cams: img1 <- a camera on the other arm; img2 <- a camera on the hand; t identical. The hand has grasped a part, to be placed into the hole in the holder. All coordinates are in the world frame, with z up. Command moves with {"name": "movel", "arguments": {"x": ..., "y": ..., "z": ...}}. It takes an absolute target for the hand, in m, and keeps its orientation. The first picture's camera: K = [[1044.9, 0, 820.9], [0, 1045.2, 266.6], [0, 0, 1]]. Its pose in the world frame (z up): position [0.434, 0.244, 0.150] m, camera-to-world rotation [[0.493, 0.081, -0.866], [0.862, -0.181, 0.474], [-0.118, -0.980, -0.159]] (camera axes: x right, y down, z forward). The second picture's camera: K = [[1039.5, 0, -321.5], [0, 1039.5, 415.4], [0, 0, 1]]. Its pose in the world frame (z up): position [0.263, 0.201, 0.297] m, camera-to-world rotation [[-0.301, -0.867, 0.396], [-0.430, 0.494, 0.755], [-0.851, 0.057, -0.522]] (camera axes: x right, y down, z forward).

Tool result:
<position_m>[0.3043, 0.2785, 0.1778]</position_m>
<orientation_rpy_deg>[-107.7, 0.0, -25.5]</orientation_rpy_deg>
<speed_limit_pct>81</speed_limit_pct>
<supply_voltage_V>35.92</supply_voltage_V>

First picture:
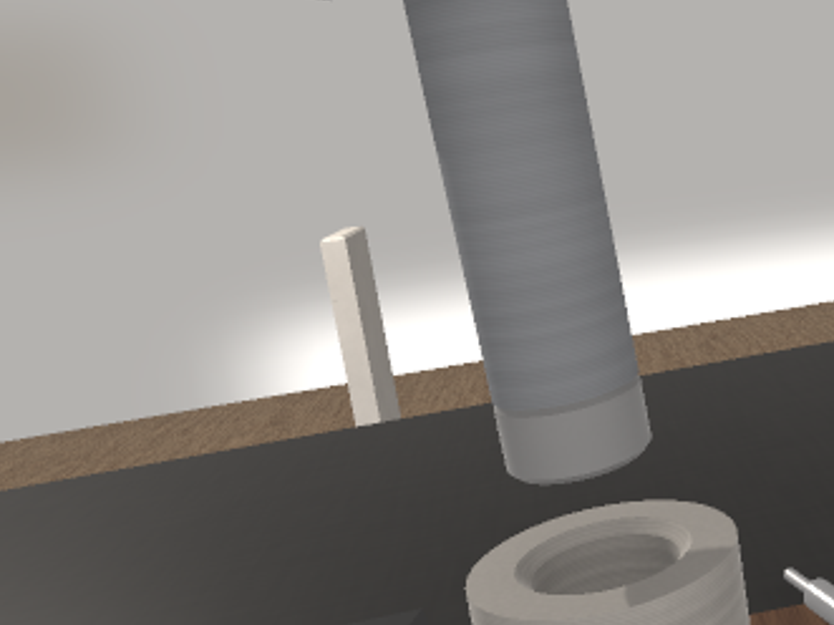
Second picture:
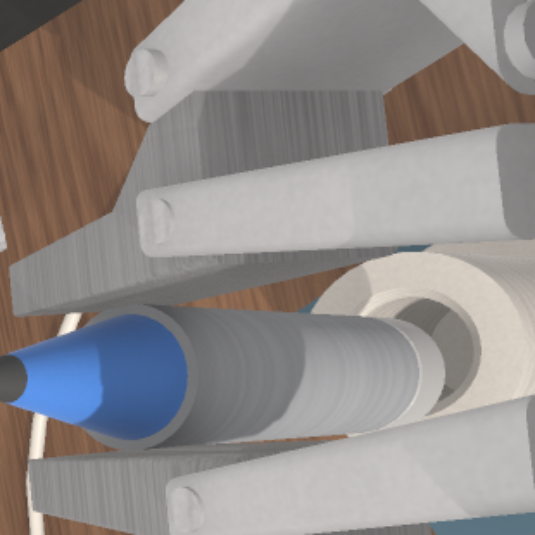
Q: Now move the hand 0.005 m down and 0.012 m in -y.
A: {"name": "movel", "arguments": {"x": 0.3043, "y": 0.2665, "z": 0.1728}}
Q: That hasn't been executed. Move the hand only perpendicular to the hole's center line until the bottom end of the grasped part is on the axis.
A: {"name": "movel", "arguments": {"x": 0.3082, "y": 0.2785, "z": 0.1778}}
